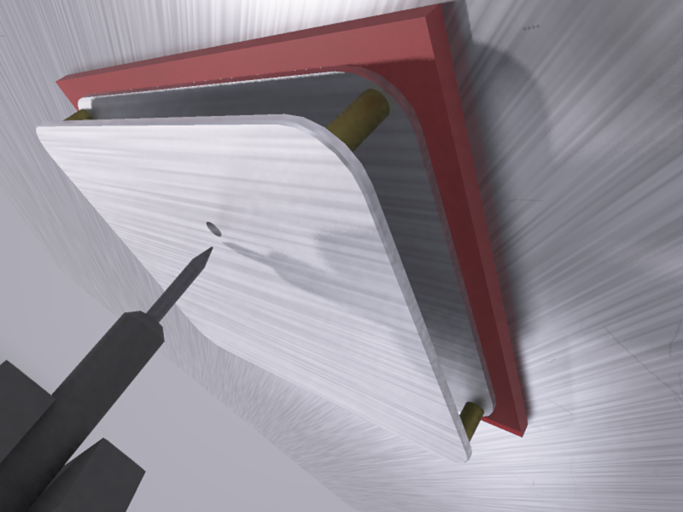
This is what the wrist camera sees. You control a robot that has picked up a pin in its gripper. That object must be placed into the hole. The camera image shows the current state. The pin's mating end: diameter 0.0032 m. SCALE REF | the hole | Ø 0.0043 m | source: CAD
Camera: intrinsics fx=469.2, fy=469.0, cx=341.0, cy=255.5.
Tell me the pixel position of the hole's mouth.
(213, 229)
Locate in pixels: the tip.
(212, 247)
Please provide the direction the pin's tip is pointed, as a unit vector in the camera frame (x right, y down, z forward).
[0.50, -0.74, 0.44]
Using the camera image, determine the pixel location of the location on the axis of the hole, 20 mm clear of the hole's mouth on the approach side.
(141, 296)
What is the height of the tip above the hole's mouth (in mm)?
1.9
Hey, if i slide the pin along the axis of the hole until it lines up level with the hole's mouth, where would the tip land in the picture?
(218, 241)
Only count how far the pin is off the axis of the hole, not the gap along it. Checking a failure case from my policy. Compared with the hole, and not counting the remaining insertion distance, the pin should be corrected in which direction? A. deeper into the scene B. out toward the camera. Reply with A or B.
B
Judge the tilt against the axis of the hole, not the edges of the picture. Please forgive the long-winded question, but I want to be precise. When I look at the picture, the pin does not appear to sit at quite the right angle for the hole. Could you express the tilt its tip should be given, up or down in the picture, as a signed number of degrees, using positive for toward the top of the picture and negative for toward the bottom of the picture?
-6°
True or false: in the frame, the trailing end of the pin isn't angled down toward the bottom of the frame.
False
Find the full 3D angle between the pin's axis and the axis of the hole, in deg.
6
